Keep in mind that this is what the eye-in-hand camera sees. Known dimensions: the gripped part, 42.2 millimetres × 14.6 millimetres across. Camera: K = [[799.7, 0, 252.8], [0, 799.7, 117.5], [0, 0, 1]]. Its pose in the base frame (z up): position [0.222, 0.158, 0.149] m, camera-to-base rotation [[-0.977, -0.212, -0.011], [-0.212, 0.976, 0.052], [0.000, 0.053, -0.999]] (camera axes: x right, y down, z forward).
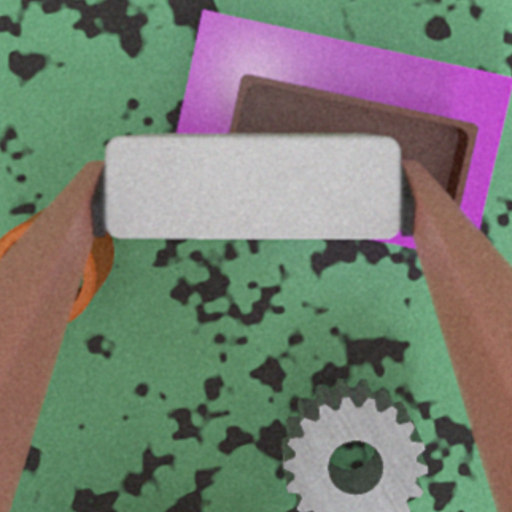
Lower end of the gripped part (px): (255, 174)
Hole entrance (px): (350, 145)
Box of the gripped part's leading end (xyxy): [137, 133, 375, 215]
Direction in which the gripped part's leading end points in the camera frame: [0.02, 0.00, 1.00]
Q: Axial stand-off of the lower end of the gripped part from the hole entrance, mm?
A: Unclear when looking along the axis: probably 2 to 18 mm. A look from the side would settle it.
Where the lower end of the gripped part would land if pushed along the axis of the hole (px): (255, 169)
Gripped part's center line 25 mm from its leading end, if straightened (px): (256, 195)
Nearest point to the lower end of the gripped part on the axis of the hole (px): (356, 149)
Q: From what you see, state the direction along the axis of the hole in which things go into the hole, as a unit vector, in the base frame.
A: [0.00, 0.00, -1.00]
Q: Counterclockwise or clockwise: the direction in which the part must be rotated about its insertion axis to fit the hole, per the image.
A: clockwise
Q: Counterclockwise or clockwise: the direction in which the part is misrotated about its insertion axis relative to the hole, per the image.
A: counterclockwise
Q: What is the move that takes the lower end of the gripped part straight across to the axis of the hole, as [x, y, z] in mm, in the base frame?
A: [-16.5, -8.2, 0.0]
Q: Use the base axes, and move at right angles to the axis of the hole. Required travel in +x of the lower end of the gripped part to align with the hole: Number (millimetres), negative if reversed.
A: -16.5
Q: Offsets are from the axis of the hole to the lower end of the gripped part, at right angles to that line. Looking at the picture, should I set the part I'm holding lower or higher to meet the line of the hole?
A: higher
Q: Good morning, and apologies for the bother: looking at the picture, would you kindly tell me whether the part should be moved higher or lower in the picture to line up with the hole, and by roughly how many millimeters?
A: Higher, by 4.5 mm
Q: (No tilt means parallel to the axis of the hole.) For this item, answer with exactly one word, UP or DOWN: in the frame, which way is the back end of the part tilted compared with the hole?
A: UP
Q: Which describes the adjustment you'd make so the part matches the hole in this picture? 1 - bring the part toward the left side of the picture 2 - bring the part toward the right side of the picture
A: 2
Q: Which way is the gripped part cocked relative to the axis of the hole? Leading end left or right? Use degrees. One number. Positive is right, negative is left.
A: 1
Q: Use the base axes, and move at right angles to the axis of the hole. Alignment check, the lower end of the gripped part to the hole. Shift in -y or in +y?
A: -y
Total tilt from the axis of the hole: 3 degrees
